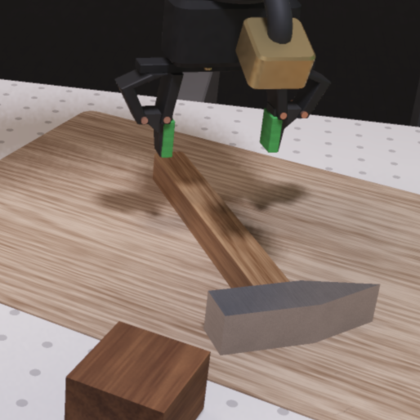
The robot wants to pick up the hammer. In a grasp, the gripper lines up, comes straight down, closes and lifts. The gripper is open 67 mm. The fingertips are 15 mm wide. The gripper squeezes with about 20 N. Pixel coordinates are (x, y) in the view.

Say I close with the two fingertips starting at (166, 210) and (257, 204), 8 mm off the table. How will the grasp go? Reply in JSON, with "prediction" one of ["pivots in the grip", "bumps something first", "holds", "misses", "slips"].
{"prediction": "pivots in the grip"}
